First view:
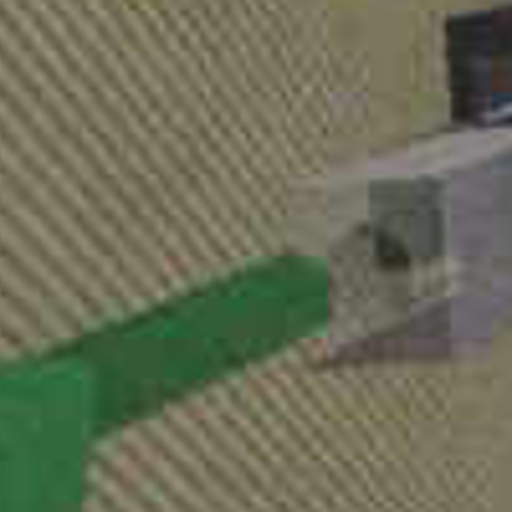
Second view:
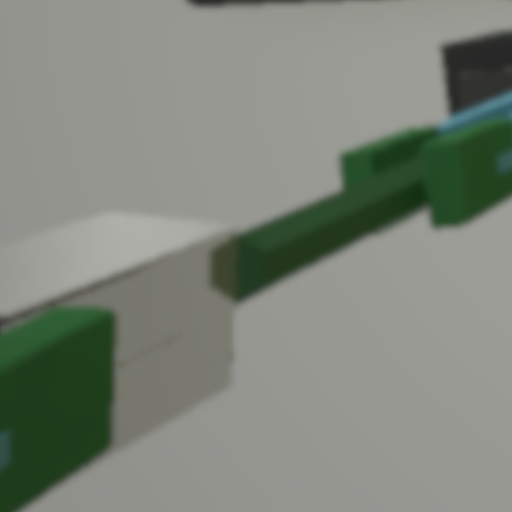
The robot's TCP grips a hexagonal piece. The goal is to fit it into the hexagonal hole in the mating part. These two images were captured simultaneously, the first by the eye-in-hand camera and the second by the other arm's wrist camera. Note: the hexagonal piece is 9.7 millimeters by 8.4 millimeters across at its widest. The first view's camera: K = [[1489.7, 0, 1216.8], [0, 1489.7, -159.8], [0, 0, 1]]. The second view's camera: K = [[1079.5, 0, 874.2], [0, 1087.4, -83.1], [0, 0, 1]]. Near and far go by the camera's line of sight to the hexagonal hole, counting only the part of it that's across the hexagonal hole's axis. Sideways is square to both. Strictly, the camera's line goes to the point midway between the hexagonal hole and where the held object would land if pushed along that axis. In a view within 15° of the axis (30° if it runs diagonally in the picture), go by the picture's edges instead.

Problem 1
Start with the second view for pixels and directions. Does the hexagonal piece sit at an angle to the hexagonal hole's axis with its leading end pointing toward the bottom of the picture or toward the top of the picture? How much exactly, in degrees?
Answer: down, 1 degree
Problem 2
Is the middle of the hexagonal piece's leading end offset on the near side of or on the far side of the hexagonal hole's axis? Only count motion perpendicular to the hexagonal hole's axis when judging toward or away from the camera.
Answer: near side
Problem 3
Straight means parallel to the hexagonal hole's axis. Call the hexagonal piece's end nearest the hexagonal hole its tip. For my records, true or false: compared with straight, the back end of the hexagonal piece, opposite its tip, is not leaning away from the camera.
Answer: False
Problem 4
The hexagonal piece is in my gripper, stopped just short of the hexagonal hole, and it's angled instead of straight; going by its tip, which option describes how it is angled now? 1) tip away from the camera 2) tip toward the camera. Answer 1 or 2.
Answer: 2
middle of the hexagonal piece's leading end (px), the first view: [293, 295]
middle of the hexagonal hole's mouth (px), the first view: [367, 274]
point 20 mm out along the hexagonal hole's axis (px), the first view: [233, 334]
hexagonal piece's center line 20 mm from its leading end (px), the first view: [147, 362]
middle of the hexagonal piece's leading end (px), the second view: [237, 269]
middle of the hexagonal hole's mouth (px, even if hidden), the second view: [171, 297]
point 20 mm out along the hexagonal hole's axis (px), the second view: [281, 248]
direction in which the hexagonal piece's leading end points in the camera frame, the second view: [-0.12, 0.01, -0.99]
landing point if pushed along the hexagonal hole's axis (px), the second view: [182, 293]
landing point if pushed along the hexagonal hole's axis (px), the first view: [352, 269]
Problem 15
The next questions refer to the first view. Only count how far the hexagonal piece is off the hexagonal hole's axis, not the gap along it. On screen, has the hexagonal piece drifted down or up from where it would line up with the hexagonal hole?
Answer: Up
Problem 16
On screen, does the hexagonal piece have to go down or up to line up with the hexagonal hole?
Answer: Down
